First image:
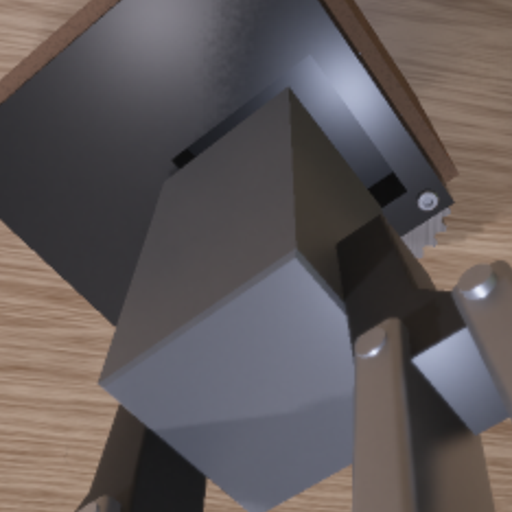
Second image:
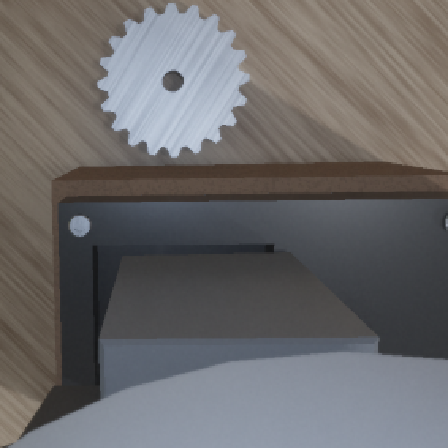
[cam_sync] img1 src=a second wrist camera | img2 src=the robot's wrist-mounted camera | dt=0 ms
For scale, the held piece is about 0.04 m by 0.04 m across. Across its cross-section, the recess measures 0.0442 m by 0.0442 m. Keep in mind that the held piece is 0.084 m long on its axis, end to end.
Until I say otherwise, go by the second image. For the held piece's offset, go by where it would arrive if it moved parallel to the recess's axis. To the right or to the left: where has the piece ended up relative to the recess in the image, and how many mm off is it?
To the right, 5.8 mm

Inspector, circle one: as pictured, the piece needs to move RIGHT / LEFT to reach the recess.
Left
